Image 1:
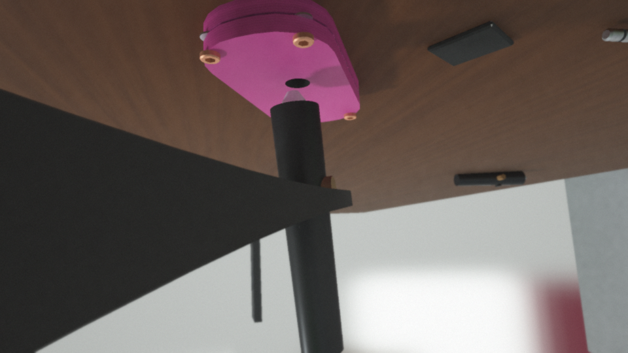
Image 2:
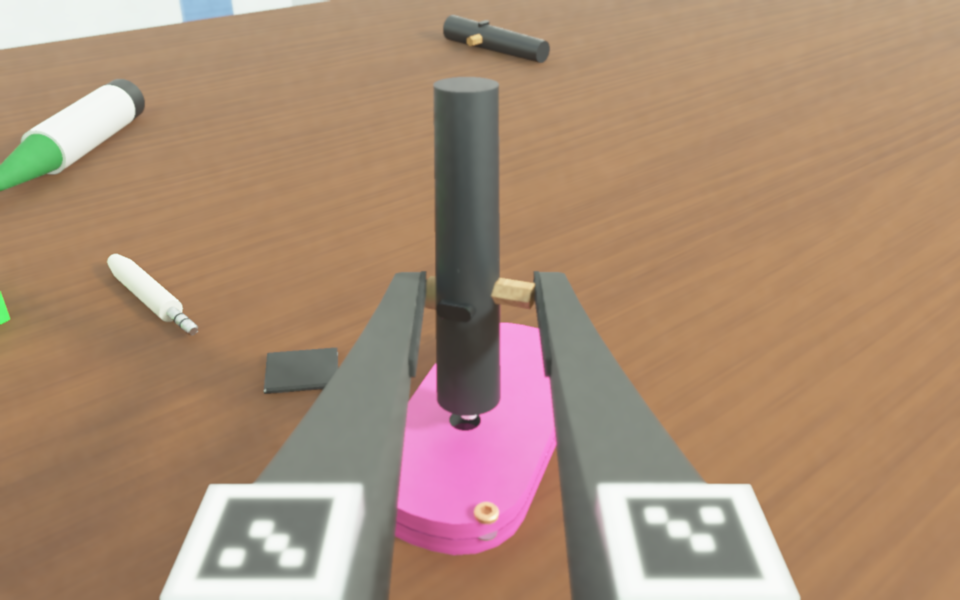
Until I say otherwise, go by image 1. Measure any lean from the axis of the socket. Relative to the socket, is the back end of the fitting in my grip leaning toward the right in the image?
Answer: Yes

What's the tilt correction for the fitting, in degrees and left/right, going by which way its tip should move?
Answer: 4° right

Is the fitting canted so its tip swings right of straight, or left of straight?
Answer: Left

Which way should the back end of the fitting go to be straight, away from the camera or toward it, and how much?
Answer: Toward the camera, 3 degrees.

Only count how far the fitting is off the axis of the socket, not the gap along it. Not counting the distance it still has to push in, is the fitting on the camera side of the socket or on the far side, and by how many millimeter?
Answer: On the camera side, 0.7 mm.

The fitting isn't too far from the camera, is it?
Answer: No, it isn't.

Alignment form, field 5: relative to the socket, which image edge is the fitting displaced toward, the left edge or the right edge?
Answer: Left edge

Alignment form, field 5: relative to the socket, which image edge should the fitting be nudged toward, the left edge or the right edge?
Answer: Right edge

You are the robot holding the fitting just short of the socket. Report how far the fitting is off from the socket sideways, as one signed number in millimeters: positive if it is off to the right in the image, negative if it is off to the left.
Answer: -1.6 mm
